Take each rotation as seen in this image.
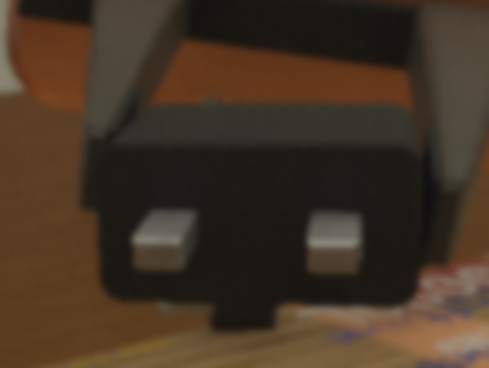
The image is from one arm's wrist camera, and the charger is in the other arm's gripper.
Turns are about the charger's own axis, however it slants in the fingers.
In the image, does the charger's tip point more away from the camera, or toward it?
Toward
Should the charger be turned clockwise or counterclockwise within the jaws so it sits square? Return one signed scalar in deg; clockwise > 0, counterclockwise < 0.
9
